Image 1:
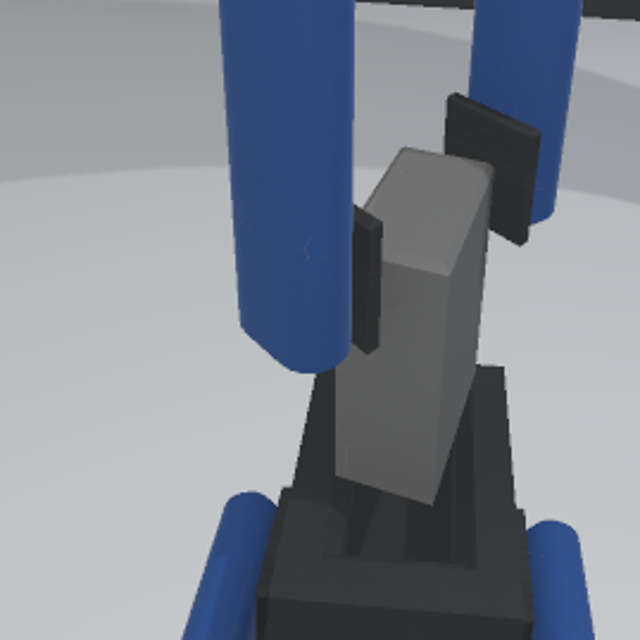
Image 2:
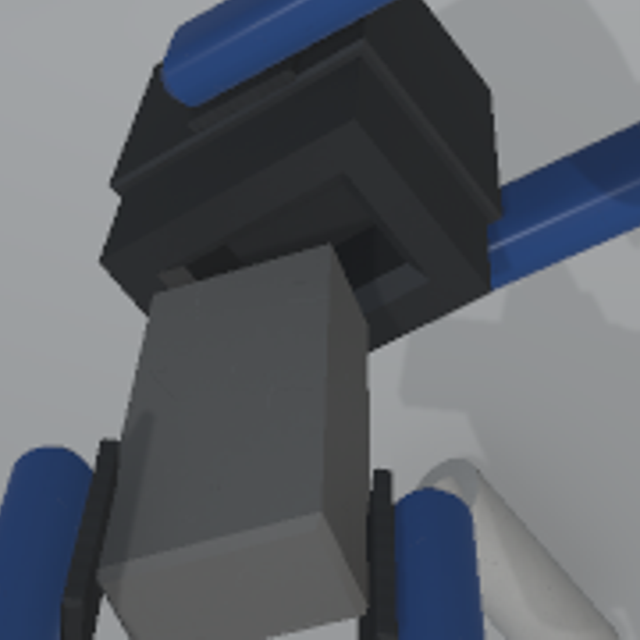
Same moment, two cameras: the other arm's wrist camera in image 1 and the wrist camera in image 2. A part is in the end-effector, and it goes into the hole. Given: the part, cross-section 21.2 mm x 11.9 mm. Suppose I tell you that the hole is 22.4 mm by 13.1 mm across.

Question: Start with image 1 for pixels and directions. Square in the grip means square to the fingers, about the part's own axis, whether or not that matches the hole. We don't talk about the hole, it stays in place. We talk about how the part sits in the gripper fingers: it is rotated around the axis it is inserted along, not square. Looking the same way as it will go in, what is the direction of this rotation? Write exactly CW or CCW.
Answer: CCW
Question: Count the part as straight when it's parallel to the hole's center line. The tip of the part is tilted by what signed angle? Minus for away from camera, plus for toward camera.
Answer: -3°
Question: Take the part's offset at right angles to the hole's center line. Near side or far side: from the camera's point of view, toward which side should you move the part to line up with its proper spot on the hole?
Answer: Near side
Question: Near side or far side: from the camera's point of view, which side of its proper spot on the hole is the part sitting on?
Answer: Far side
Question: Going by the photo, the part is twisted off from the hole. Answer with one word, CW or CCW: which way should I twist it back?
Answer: CCW
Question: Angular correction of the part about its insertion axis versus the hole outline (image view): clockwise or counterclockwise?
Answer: counterclockwise
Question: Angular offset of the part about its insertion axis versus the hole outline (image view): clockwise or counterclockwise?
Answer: clockwise
